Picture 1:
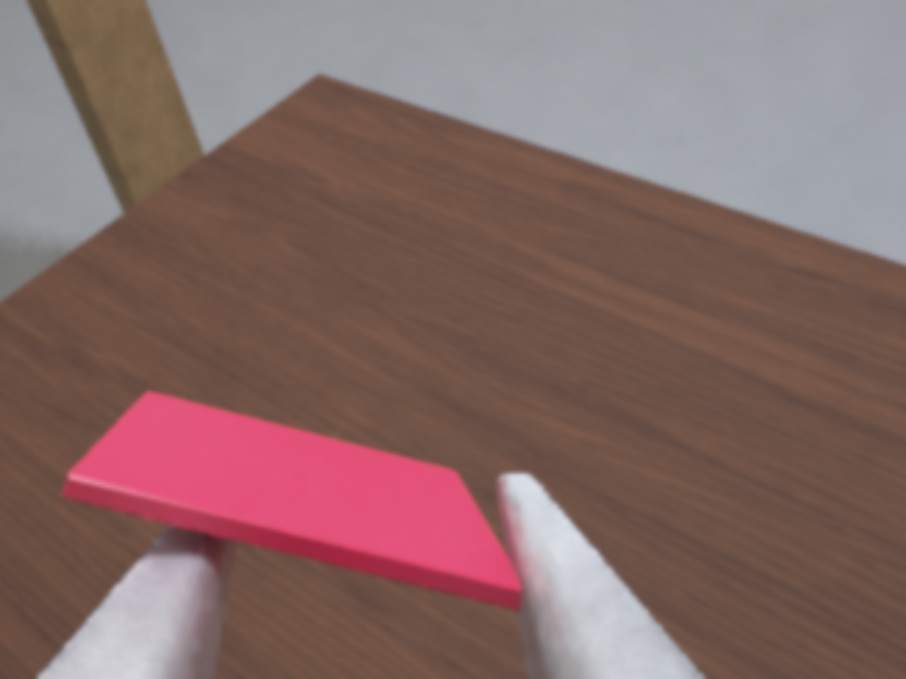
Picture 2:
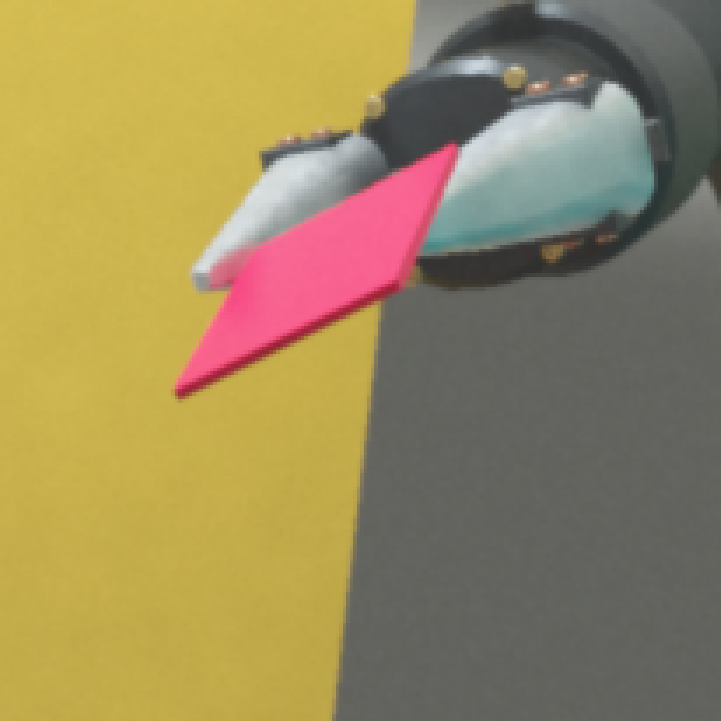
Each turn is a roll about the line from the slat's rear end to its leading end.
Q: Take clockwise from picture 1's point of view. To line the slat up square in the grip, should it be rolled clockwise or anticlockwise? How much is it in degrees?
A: anticlockwise, 15°
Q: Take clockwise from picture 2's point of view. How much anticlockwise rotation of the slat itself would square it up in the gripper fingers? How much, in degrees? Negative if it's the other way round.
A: -15
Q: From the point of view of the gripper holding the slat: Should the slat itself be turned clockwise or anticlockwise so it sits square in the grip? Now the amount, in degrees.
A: anticlockwise, 15°
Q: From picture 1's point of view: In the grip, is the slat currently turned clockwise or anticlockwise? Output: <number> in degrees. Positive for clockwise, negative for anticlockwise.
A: +15
